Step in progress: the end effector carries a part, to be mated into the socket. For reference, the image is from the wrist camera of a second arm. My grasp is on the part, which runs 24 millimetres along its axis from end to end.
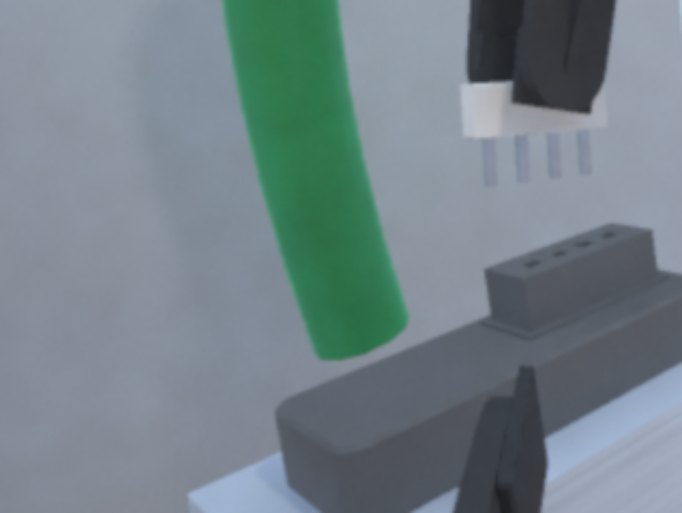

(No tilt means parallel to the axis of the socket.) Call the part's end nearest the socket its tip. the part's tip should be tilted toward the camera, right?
no
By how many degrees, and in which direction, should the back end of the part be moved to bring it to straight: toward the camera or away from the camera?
3°, toward the camera
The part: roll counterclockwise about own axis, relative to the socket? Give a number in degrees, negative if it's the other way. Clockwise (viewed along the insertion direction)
-15
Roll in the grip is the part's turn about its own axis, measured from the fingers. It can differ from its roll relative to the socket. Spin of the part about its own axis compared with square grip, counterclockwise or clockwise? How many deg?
clockwise, 15°
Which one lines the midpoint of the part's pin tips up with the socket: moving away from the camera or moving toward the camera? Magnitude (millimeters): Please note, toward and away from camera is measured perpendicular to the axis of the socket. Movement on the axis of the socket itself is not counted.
away, 3.0 mm
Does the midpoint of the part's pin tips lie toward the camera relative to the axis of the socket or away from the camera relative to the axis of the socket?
toward
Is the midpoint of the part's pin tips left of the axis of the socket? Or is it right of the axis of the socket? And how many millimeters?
left, 5.3 mm
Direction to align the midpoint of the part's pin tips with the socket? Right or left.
right
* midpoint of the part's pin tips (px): x=539, y=179
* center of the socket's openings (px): x=571, y=248
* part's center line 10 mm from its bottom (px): x=537, y=138
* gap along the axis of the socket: 18.7 mm
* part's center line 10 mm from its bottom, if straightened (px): x=533, y=139
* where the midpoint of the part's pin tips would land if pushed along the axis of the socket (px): x=550, y=255
